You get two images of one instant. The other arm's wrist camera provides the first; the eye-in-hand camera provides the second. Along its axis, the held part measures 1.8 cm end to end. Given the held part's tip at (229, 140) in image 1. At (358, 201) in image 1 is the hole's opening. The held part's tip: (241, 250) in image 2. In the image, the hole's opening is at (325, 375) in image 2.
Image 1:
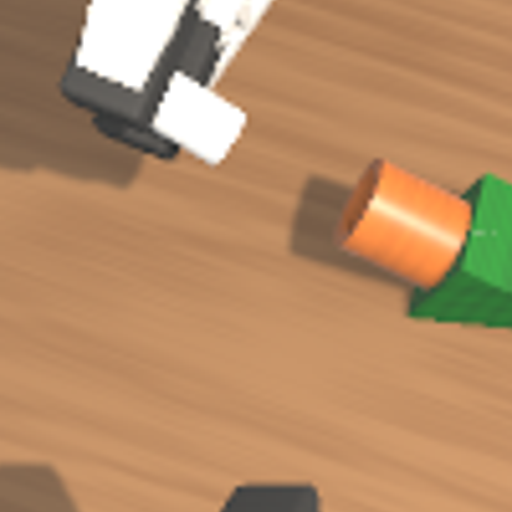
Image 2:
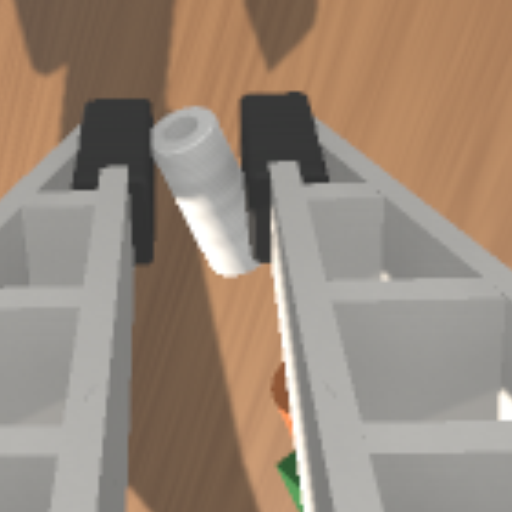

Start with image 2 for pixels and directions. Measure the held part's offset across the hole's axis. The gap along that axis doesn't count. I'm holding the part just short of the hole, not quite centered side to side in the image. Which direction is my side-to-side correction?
Rightward.

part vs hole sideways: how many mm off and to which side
3 mm, left

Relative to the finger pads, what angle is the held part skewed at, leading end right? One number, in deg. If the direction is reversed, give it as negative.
20

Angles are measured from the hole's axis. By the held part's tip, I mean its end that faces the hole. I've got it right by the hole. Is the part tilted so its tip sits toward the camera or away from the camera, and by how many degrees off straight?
Tip away from the camera, 5°

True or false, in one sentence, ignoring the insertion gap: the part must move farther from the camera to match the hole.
False, it must not move farther from the camera.
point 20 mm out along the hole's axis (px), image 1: (220, 133)
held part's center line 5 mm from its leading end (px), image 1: (195, 118)
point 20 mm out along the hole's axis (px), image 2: (261, 238)
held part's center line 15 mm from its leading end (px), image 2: (189, 147)
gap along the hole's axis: 19 mm
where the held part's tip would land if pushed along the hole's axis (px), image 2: (302, 378)
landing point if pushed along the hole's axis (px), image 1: (362, 205)

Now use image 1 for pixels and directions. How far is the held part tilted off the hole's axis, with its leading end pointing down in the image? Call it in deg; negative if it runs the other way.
5

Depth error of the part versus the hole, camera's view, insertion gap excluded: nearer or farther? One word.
nearer

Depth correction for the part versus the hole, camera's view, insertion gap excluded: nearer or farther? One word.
farther
